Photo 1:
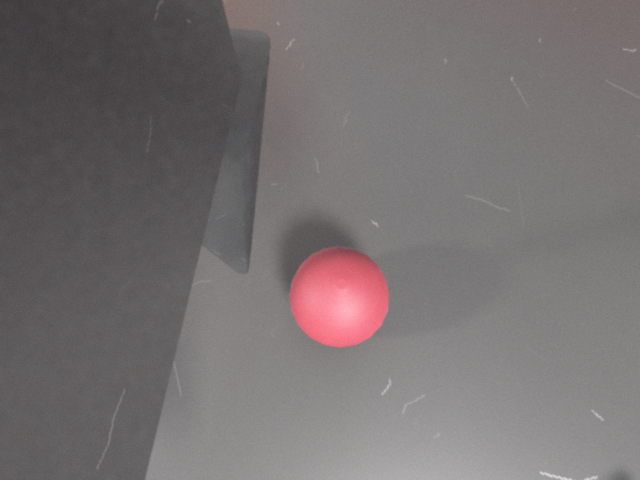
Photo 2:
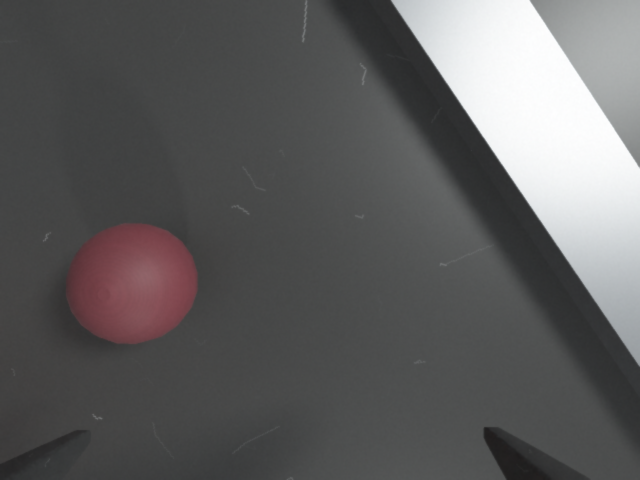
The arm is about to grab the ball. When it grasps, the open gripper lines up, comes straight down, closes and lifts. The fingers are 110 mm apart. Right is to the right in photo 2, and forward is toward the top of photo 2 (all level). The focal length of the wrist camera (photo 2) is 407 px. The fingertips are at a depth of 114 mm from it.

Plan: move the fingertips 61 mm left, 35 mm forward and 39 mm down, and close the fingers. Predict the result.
It's held firmly, and lifts cleanly.

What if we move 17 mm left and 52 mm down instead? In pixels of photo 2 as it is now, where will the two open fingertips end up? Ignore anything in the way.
[121, 365] and [391, 363]

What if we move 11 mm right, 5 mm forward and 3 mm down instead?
[133, 414] and [517, 411]
